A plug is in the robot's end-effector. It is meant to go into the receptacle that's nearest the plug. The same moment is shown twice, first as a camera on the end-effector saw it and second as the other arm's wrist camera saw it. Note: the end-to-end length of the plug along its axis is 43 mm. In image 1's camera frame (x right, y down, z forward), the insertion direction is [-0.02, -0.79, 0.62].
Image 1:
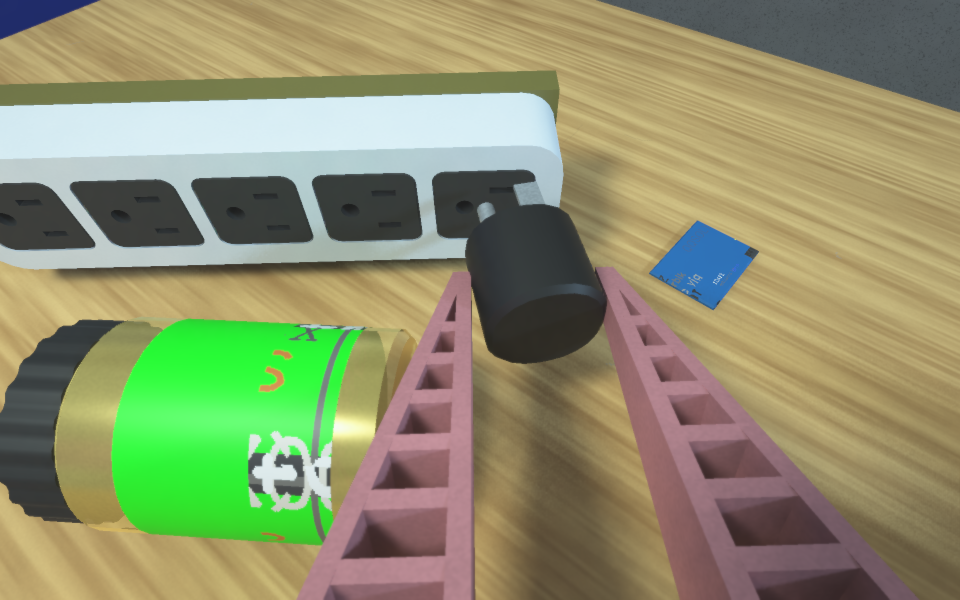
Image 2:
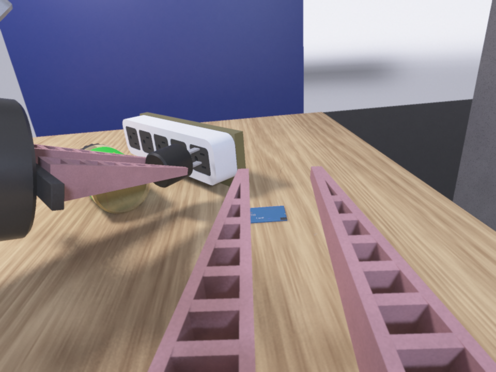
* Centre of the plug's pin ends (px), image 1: (505, 204)
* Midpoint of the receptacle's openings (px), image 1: (484, 207)
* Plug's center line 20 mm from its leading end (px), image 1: (523, 257)
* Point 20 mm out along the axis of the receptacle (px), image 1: (486, 256)
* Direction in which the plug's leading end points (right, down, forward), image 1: [-0.20, -0.78, 0.60]
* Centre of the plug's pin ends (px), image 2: (194, 154)
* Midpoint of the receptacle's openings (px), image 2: (199, 160)
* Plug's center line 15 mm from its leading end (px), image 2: (182, 159)
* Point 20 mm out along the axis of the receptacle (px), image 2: (181, 166)
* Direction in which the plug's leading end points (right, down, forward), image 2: [0.59, -0.37, 0.72]
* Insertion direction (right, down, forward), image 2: [0.72, -0.33, 0.61]
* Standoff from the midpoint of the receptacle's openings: 9.0 mm
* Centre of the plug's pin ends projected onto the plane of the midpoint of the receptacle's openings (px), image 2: (202, 152)
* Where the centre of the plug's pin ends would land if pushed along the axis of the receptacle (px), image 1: (504, 183)

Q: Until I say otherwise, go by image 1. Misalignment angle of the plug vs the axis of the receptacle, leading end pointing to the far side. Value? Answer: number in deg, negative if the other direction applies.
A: -1

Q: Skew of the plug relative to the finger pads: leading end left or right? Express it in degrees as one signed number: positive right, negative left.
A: -10

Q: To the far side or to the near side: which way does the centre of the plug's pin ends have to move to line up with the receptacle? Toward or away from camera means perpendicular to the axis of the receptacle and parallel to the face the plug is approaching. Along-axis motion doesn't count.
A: Far side
